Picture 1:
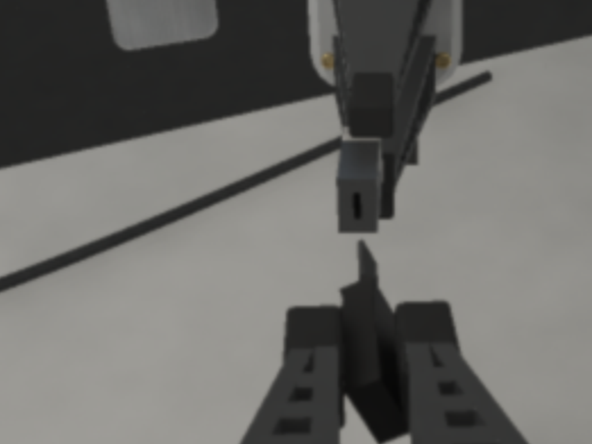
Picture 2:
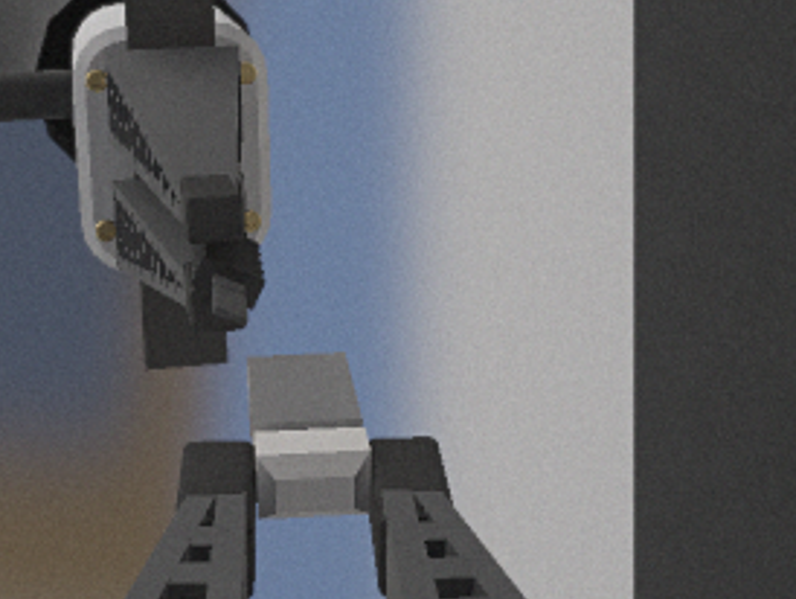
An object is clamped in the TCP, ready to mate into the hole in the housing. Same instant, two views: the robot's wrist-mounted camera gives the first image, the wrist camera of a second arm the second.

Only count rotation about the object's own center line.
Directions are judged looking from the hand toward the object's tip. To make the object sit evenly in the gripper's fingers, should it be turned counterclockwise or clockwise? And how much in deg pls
Clockwise, 25 deg

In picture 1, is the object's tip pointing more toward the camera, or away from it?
Away

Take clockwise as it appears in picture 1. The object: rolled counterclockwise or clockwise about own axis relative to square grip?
Counterclockwise

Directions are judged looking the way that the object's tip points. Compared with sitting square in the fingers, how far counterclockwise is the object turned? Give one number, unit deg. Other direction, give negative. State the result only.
25

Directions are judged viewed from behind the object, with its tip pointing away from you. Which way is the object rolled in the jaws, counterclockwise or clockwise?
Counterclockwise
